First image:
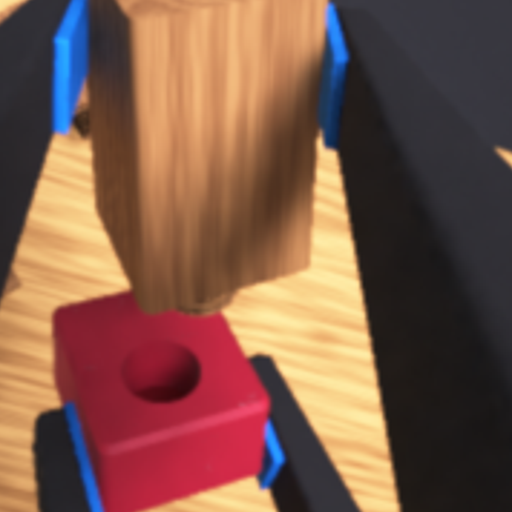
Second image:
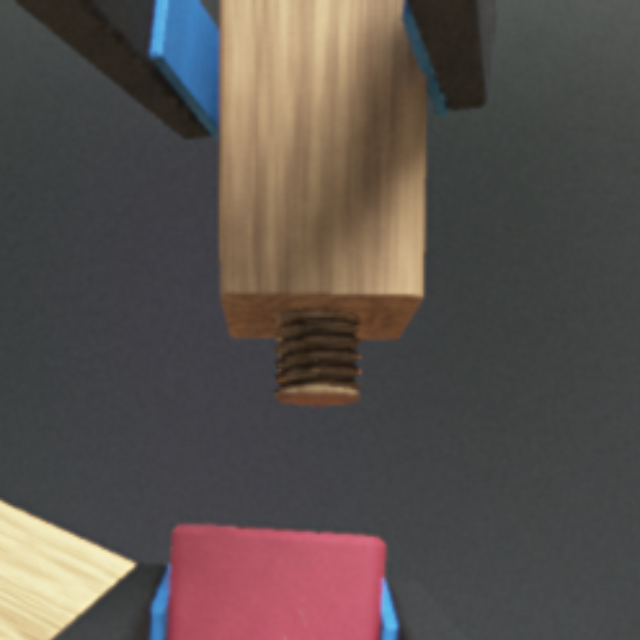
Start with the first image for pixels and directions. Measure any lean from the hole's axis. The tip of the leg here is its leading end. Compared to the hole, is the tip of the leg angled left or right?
Right.
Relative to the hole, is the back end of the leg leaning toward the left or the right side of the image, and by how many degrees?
Toward the left side, 3 degrees
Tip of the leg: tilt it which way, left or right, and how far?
3° to the left
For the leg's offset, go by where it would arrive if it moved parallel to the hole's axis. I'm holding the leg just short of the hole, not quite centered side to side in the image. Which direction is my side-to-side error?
Rightward.
